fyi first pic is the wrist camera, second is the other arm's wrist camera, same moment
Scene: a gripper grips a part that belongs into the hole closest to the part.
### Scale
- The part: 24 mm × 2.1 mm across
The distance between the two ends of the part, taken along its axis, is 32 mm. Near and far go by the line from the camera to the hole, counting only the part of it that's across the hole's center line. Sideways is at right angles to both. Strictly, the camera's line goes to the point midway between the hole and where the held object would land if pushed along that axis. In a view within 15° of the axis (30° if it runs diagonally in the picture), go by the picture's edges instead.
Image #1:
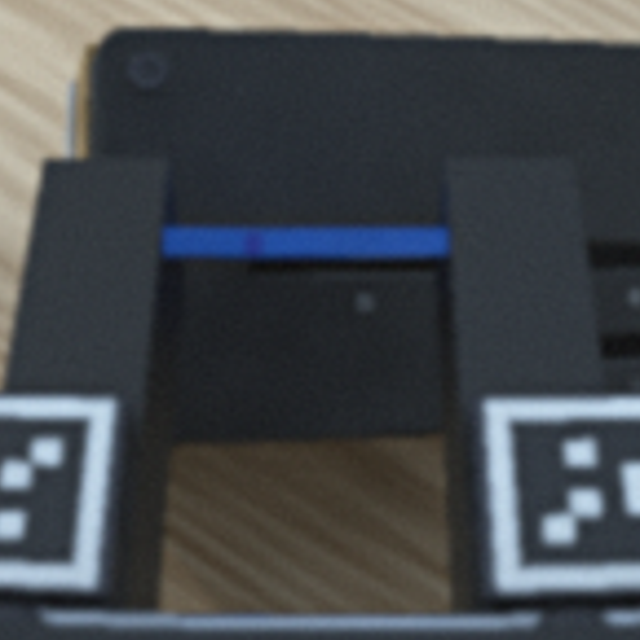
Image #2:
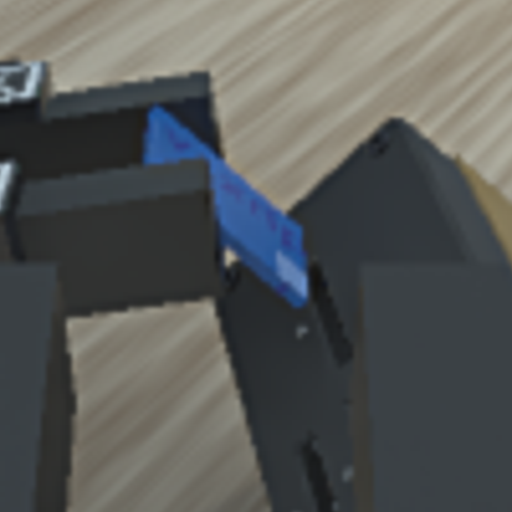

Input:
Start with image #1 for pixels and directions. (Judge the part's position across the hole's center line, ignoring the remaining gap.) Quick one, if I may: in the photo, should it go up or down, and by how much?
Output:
Down, 1.1 mm
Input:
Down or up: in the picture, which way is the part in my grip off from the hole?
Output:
up
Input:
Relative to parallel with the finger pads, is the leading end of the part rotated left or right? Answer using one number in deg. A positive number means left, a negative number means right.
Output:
0
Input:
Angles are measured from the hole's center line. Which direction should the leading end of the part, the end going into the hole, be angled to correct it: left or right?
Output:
left
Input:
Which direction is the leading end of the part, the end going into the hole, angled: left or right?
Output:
right
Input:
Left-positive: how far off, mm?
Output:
6.7 mm
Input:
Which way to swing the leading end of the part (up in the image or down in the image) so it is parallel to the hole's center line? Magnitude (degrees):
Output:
Down, 1 deg
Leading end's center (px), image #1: (313, 247)
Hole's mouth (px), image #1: (363, 258)
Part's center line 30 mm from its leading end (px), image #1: (305, 243)
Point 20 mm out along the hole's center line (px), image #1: (414, 254)
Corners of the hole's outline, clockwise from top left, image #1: (252, 246), (470, 244), (470, 270), (252, 273)
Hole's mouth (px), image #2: (324, 312)
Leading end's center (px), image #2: (300, 267)
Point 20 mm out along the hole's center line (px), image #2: (235, 247)
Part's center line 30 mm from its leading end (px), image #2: (159, 147)
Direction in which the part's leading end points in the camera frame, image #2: [0.72, 0.60, 0.34]
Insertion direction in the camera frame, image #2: [0.69, 0.48, 0.54]
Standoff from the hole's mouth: 4.7 mm
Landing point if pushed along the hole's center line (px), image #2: (320, 282)
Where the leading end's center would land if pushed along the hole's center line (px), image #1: (304, 249)
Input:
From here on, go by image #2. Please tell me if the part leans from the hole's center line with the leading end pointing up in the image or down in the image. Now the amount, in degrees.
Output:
Down, 4 deg
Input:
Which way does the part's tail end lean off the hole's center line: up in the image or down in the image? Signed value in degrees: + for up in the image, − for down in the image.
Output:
4
